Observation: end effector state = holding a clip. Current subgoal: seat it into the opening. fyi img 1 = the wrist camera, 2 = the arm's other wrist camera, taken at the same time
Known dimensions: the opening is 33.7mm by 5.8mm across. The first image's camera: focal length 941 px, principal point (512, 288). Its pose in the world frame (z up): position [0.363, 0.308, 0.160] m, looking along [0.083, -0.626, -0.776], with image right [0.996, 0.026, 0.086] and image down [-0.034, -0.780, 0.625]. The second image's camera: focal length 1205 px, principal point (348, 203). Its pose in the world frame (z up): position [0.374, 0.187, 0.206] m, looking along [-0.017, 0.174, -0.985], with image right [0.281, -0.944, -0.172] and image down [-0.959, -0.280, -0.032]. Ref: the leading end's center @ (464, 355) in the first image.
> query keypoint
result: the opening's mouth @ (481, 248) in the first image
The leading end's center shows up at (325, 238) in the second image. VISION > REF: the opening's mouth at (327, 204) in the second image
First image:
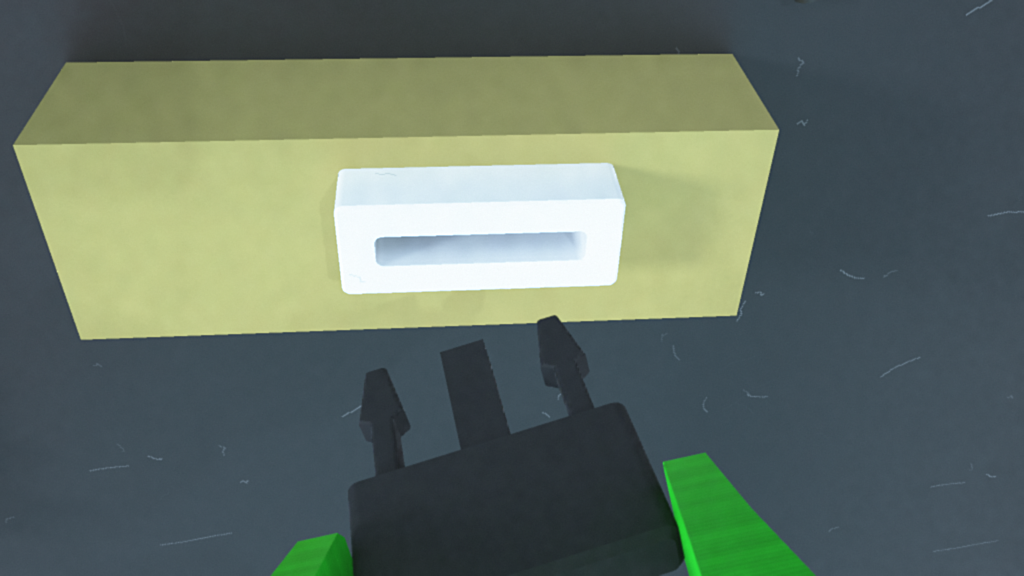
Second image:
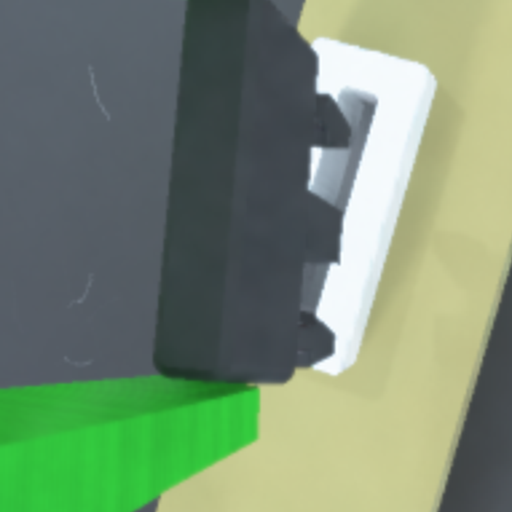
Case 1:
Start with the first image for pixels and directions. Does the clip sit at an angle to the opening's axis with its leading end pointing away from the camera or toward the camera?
Away
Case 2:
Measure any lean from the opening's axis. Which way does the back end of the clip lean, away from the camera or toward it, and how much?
Toward the camera, 5 degrees.
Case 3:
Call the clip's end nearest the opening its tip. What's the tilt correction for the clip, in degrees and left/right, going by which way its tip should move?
6° right
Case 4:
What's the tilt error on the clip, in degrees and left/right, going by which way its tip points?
6° left
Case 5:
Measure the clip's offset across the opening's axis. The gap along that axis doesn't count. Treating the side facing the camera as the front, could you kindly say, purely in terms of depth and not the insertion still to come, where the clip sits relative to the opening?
Behind it
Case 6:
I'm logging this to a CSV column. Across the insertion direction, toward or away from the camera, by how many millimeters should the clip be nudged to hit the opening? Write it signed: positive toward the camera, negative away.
4.5
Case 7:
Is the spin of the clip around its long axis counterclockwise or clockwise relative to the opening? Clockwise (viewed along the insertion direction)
Counterclockwise
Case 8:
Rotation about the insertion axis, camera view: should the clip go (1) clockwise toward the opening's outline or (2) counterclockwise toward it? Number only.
1
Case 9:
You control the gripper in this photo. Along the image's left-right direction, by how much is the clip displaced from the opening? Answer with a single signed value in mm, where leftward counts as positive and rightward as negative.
+3.9 mm
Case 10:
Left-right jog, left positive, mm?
-3.9 mm
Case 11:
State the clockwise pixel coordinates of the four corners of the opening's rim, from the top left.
(373, 237), (587, 230), (585, 260), (375, 266)
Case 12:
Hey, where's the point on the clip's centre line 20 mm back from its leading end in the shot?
(488, 449)
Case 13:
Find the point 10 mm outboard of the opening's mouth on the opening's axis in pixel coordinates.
(485, 288)
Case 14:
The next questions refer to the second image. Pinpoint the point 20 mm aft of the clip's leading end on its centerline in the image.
(280, 214)
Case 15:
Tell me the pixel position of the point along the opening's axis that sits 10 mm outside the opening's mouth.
(312, 202)
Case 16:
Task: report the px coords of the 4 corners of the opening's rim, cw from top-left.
(341, 84), (380, 94), (312, 325), (274, 313)
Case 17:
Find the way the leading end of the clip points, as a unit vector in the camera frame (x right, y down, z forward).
[0.23, 0.16, 0.96]
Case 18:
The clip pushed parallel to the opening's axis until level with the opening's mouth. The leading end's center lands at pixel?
(352, 239)
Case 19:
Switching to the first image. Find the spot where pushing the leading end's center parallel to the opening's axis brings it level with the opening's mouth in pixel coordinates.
(459, 273)
